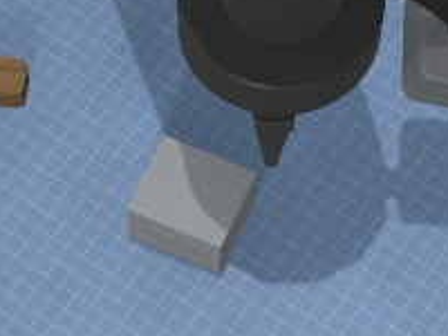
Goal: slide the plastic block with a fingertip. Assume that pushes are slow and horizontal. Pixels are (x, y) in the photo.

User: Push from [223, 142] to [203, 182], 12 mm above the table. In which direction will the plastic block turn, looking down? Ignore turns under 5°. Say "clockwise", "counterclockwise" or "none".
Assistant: none
